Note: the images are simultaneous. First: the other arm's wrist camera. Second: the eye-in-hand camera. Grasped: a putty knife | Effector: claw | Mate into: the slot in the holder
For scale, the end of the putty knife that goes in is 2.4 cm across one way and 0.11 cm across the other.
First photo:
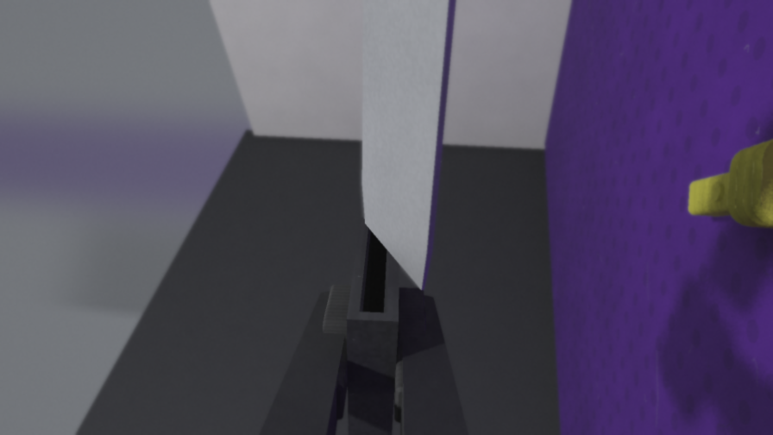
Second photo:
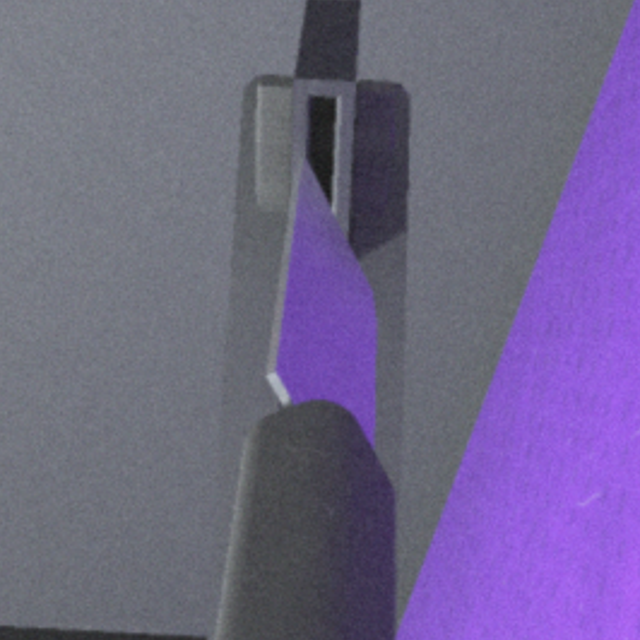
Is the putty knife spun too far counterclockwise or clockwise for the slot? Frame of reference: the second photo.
Counterclockwise
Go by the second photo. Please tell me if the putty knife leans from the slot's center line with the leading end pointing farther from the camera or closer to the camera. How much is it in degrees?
0°
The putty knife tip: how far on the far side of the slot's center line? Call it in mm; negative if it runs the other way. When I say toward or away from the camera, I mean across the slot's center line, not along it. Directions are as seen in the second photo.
3.1
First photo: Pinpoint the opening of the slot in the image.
(376, 262)
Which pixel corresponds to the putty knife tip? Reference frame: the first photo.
(392, 253)
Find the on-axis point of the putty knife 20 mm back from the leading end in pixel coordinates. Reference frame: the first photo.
(396, 149)
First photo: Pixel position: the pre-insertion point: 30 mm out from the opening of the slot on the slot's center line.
(380, 107)
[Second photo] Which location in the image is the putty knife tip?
(338, 226)
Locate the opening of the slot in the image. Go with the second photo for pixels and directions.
(320, 191)
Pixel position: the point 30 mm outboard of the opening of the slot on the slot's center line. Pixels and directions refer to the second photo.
(311, 287)
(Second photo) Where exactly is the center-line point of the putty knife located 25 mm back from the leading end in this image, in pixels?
(332, 310)
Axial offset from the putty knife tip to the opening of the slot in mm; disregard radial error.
4.5 mm
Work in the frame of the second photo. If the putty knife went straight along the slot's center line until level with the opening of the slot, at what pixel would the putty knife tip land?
(338, 213)
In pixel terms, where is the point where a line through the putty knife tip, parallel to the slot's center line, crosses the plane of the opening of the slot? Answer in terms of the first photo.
(391, 273)
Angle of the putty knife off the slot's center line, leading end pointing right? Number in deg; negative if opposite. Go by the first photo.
0
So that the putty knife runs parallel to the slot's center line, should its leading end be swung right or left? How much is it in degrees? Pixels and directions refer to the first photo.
0°
